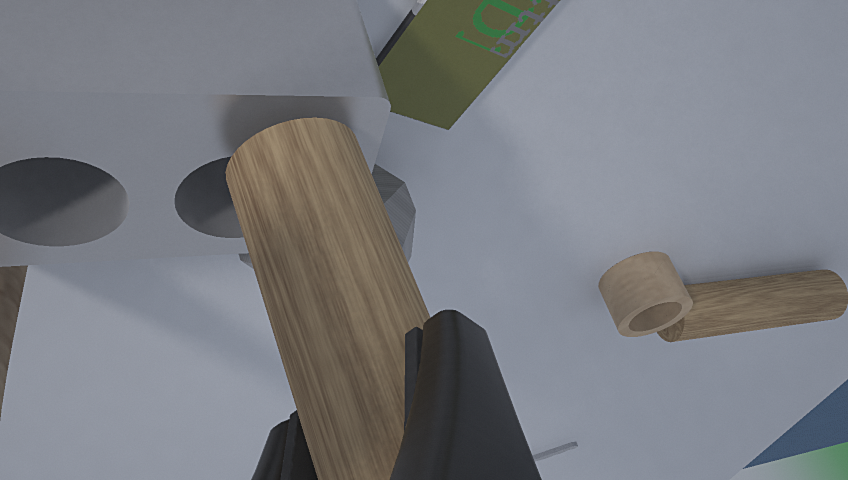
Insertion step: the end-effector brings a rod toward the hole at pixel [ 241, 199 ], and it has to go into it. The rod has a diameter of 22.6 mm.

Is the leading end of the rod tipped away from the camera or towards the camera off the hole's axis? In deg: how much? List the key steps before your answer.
Leading end at x=293, y=163
30 mm back along its center line: x=350, y=320
If it were straight, that would be at x=325, y=316
The difference has a component of 11.7 px away from the camera
At about 3.39 px/mm, that's 11.7 / 3.39 = 3.5 mm
Its tail end leans asin(3.5 / 30) = 7° that way, so its leading end points towards the camera
Answer: towards, 7 degrees
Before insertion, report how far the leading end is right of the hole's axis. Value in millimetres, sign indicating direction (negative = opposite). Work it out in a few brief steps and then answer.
Leading end at x=293, y=163, hole at x=241, y=199
Gap along the axis ≈ 3.5 mm
Pushed straight in, it lands at x=290, y=147
Its miss has a component of 57.1 px right
Scale that way ≈ 5.85 px/mm
Offset = 57.1 / 5.85 = 9.8 mm
Answer: 9.8
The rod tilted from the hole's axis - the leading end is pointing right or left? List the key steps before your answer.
Leading end at x=293, y=163
30 mm back along its center line: x=350, y=320
If it were straight, that would be at x=325, y=316
The difference has a component of 25.1 px right
At about 6.85 px/mm, that's 25.1 / 6.85 = 3.7 mm
Its tail end leans asin(3.7 / 30) = 7° that way, so its leading end points left
Answer: left
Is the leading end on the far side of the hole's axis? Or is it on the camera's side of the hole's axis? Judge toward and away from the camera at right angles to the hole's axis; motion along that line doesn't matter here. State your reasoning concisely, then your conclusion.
Leading end at x=293, y=163, hole at x=241, y=199
Gap along the axis ≈ 3.5 mm
Pushed straight in, it lands at x=290, y=147
Its miss has a component of 43.6 px towards the camera
Scale that way ≈ 3.81 px/mm
Offset = 43.6 / 3.81 = 11.4 mm
Answer: camera's side
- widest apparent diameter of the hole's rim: 131 px
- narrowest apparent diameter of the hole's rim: 82 px
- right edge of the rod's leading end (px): x=358, y=146
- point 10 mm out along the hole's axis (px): x=248, y=243
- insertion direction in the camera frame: [-0.25, -0.80, 0.55]
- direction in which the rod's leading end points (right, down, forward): [-0.36, -0.83, 0.43]
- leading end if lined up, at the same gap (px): x=243, y=214
